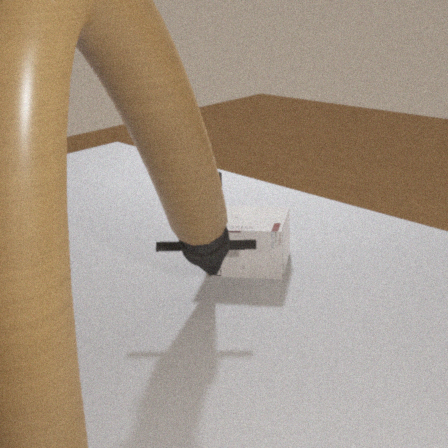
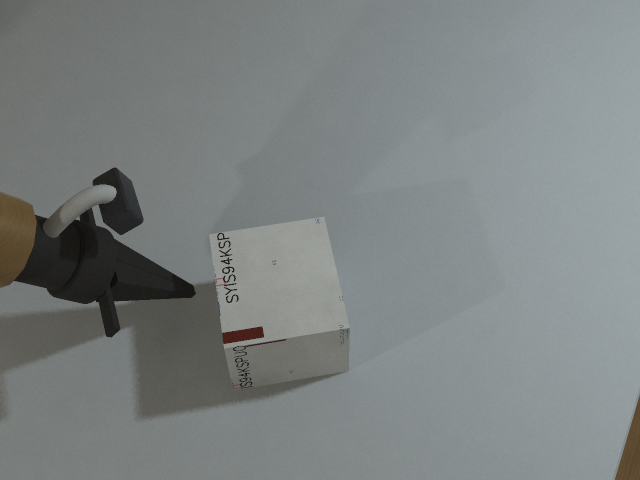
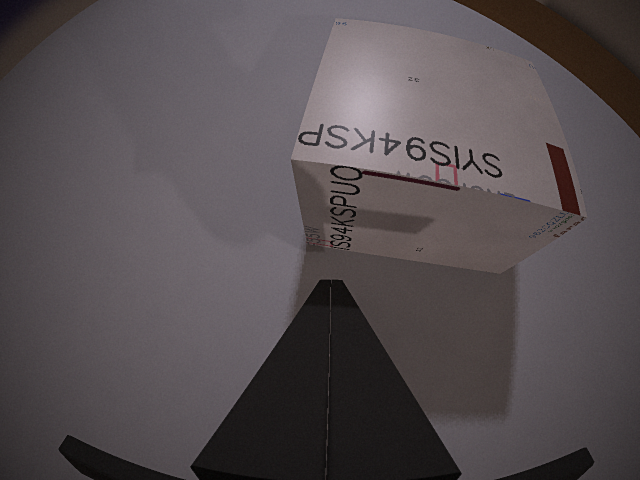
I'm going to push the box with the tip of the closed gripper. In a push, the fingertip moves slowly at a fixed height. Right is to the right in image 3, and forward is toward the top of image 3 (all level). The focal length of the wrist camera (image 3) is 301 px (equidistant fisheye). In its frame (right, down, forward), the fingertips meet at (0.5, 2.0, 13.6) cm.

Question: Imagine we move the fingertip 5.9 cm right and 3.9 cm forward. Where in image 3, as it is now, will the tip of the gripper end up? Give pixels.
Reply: (440, 208)

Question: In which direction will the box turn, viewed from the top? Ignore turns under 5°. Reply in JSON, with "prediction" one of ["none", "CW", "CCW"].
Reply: {"prediction": "CCW"}

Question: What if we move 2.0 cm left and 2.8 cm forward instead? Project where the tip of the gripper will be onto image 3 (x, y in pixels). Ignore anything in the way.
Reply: (288, 228)

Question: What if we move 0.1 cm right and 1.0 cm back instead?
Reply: (333, 305)

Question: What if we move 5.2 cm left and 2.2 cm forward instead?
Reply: (227, 241)

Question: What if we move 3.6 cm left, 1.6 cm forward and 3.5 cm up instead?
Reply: (234, 219)

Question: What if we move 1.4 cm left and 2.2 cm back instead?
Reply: (300, 331)

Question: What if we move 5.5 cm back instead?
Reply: (331, 405)

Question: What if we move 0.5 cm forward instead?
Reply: (330, 272)
